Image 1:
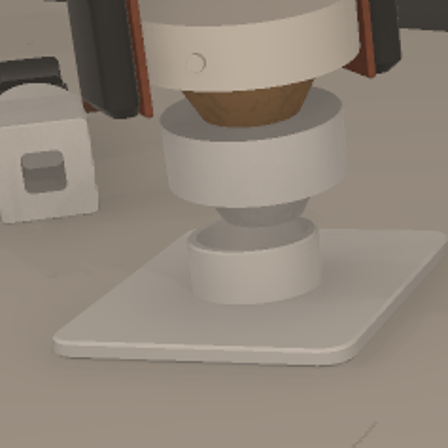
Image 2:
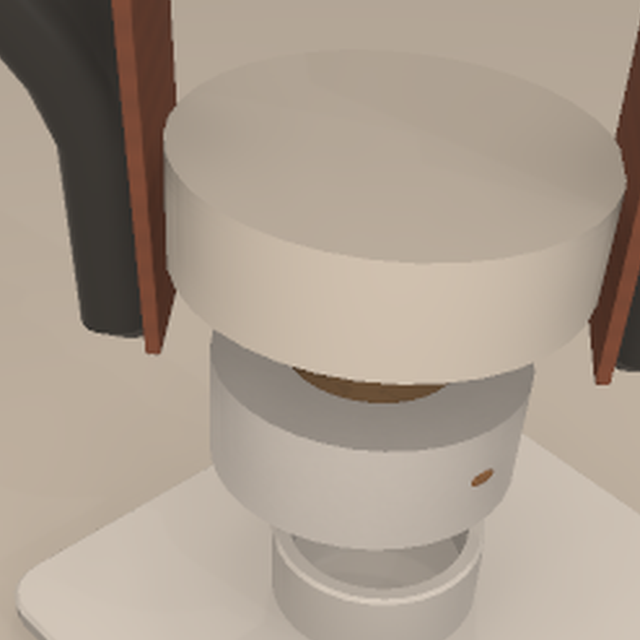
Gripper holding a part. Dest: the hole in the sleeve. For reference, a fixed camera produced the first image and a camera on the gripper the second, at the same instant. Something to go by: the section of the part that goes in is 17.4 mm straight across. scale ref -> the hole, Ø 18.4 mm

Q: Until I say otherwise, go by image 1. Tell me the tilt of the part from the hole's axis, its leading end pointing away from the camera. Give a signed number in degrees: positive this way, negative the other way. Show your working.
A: If it were straight, the part would be seen about 74° from end-on
It's seen about 69° from end-on
Its top leans 74 - 69 = 5° towards the camera, so its leading end points away from the camera
=> 5
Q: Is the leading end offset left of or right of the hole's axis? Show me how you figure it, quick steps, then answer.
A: Leading end at x=263, y=211, hole at x=252, y=232
Gap along the axis ≈ 3.1 mm
Pushed straight in, it lands at x=265, y=229
Its miss has a component of 13.4 px right
Scale that way ≈ 6.09 px/mm
Offset = 13.4 / 6.09 = 2.2 mm
=> Right
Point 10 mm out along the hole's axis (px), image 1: x=245, y=173
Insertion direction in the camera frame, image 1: [0.05, 0.92, 0.40]
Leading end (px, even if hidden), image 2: x=356, y=498
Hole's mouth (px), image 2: x=378, y=521
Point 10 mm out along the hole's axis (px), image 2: x=384, y=447
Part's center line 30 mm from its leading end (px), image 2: x=387, y=221
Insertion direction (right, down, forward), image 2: [-0.02, 0.65, 0.76]
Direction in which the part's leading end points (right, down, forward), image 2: [-0.06, 0.71, 0.71]
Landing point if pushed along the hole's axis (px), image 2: x=354, y=519
